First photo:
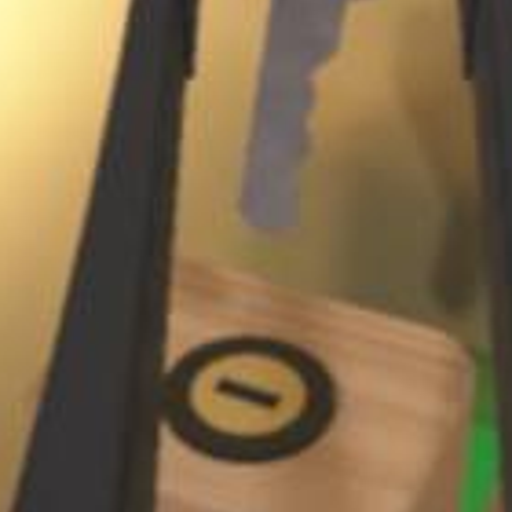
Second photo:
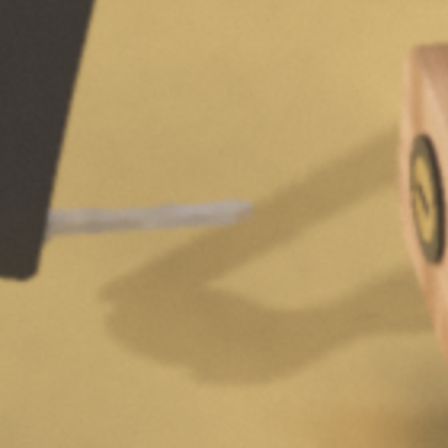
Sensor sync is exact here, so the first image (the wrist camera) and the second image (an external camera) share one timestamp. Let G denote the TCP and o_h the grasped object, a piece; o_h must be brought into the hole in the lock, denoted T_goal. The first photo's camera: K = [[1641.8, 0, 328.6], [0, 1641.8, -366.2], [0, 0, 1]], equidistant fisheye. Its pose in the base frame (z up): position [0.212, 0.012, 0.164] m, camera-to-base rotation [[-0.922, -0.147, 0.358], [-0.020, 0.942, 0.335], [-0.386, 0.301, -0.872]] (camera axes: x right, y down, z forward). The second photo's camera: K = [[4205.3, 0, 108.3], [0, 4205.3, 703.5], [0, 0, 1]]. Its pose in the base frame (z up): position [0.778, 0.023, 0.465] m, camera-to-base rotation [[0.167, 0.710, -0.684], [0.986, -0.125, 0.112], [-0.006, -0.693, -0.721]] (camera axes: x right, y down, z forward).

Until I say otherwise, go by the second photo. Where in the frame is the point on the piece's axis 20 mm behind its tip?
[126, 218]
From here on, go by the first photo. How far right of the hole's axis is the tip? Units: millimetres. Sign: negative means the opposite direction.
2.4
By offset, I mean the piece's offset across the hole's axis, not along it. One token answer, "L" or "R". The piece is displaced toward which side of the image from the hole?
R
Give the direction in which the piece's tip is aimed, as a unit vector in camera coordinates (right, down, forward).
[-0.15, 0.93, 0.34]
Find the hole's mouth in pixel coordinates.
[247, 394]
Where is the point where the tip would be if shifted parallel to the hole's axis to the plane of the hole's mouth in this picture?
[268, 398]
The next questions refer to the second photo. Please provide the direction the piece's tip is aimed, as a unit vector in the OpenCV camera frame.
[1.00, -0.06, 0.00]
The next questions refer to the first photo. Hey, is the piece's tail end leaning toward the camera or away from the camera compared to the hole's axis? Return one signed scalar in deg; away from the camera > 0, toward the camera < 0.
-1
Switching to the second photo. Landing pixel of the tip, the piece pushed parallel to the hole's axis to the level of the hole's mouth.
[420, 191]
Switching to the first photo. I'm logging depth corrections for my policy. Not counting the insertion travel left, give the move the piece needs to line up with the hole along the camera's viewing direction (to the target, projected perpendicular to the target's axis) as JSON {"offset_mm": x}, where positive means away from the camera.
{"offset_mm": 0.8}
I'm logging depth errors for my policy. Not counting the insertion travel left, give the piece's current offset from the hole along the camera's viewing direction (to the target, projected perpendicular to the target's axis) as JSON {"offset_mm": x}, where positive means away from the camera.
{"offset_mm": -0.8}
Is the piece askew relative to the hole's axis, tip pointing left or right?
Left
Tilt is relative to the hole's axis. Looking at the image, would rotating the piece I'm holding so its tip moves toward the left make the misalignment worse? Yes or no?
Yes
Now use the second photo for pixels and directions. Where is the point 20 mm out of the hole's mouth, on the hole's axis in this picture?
[300, 213]
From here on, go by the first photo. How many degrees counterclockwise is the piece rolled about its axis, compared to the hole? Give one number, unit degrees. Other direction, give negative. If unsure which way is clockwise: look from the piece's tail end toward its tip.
23
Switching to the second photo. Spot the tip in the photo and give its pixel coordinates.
[252, 210]
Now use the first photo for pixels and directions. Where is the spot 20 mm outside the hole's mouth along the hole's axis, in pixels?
[246, 272]
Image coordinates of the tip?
[268, 228]
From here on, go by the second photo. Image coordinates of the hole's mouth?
[423, 199]
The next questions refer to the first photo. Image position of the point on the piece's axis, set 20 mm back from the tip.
[293, 84]
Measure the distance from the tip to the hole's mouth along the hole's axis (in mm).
27.3
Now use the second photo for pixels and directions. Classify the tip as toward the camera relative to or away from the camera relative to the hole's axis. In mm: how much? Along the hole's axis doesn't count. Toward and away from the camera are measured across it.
2.1 mm away
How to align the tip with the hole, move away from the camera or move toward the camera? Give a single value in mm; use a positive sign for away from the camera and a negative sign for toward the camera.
-2.1
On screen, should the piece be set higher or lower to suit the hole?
lower
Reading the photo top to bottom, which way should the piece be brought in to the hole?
Toward the bottom
